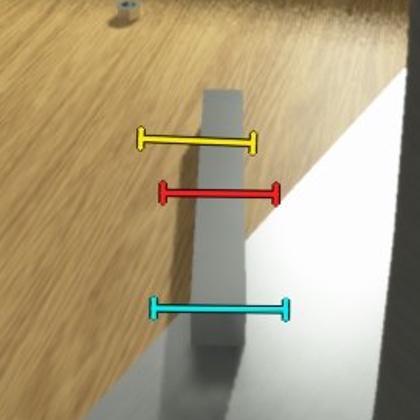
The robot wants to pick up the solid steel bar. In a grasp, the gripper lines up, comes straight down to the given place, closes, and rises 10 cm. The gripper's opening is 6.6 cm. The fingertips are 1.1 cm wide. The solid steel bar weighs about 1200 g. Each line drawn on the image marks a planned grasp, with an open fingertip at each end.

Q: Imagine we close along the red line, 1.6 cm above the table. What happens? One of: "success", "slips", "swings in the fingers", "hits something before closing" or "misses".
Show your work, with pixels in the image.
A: Open fingertips: [162, 192] and [276, 194]
Way in: clear.
The fingers overlap it by 1.0 cm from their tips.
Width at the pads: 2.6 cm
Once gripped, the pads press on it head-on.
Weight: about 1200 g
Center of mass: [220, 196], 0.1 cm horizontally from the middle of where it's gripped
The pads can hold that.
Answer: success
